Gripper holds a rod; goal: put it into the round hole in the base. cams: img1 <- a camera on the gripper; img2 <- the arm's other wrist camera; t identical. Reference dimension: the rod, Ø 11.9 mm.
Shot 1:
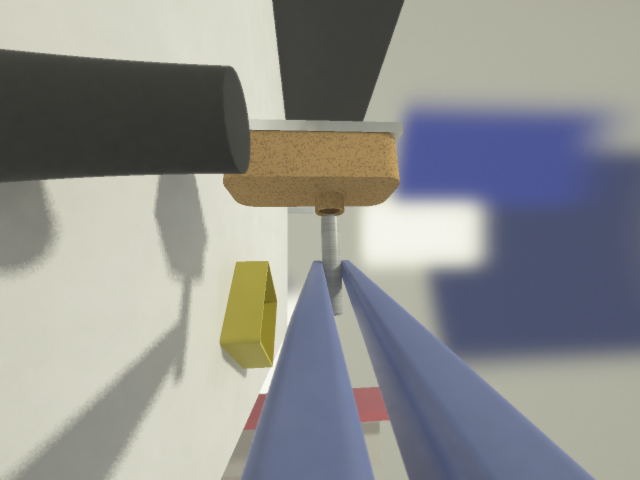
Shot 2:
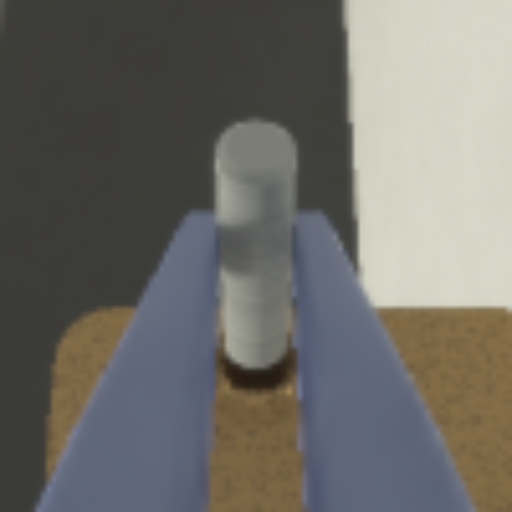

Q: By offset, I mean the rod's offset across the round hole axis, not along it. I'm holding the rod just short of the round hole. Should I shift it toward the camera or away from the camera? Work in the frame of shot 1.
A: I should shift it toward the camera.

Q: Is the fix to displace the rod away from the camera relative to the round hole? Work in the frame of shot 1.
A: No

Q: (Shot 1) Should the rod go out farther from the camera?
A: No
